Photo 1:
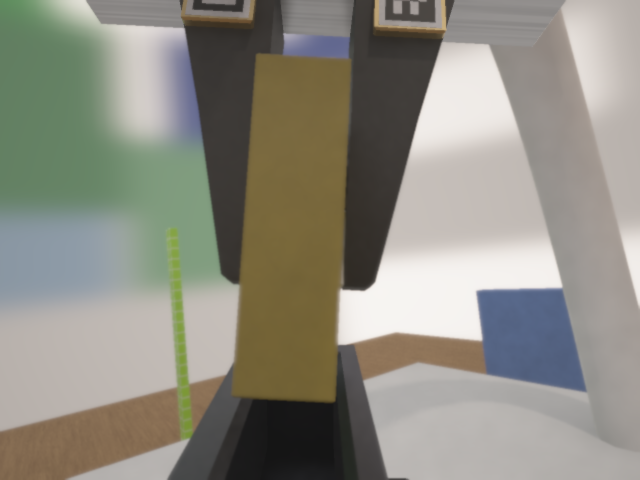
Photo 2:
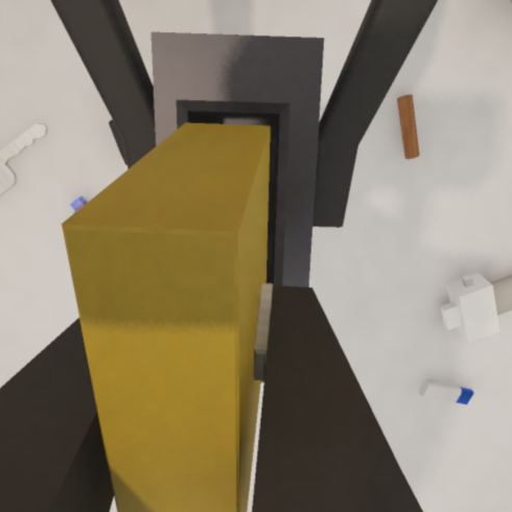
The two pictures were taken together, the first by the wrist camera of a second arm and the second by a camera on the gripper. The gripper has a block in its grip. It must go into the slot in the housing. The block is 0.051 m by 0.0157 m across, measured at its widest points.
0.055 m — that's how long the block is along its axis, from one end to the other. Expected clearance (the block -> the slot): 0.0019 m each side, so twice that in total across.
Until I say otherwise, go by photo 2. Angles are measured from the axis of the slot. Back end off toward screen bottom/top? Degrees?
Toward screen bottom, 10°

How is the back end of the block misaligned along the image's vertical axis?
Tilted down

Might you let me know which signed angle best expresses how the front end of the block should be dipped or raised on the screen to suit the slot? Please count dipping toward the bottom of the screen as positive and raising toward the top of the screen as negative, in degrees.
+10°

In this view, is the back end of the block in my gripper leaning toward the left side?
Yes
